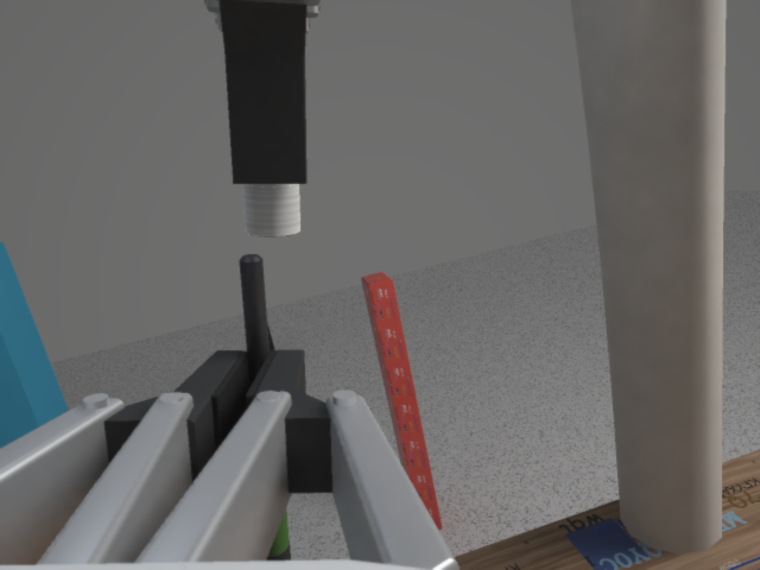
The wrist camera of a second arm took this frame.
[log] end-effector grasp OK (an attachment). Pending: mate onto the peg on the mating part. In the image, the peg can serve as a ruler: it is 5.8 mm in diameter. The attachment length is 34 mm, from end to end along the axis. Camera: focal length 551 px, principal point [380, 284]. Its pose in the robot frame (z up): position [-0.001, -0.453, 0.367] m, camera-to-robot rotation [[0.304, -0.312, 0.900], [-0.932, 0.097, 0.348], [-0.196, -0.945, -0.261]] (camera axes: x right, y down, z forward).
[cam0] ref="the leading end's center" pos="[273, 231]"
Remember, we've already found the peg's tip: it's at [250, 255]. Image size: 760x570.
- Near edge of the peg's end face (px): [250, 257]
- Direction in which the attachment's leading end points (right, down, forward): [-0.01, 0.95, 0.30]
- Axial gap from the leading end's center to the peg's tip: 4.8 mm
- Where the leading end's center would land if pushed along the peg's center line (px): [274, 250]
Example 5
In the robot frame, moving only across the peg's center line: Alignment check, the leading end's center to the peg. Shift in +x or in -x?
-x
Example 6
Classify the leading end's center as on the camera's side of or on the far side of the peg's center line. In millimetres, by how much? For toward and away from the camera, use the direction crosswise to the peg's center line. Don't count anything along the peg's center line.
5.0 mm to the far side
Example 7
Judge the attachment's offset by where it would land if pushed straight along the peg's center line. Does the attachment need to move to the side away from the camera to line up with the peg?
No
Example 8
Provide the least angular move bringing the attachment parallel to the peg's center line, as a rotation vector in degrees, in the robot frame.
[-2, 1, 0]
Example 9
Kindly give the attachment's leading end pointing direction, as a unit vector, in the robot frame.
[-0.03, 0.21, -0.98]
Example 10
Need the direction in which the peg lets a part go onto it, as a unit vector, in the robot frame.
[-0.04, 0.18, -0.98]
